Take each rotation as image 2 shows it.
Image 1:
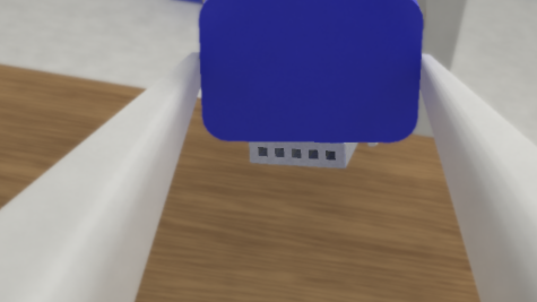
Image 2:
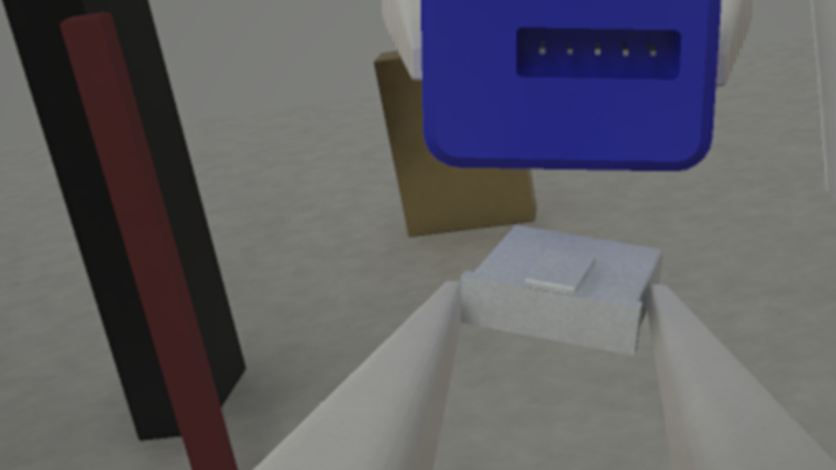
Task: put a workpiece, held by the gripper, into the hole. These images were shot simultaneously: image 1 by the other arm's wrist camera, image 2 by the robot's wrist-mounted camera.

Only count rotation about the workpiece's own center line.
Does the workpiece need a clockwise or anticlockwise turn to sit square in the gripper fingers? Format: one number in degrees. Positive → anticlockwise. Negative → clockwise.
+4
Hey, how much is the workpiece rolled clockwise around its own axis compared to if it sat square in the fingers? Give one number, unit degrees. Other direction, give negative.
+4
